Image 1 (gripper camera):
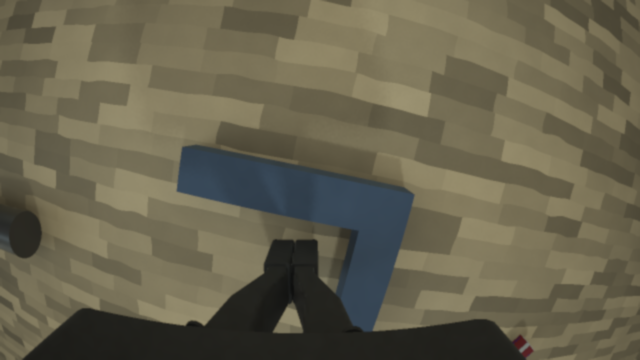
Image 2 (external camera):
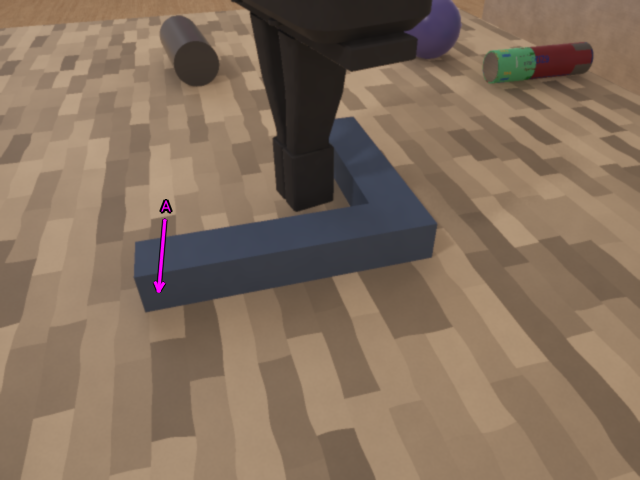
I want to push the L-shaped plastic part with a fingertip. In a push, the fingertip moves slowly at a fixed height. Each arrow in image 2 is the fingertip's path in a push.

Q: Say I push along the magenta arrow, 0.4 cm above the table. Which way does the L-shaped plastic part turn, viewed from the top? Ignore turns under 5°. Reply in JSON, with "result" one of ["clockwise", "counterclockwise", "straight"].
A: {"result": "counterclockwise"}
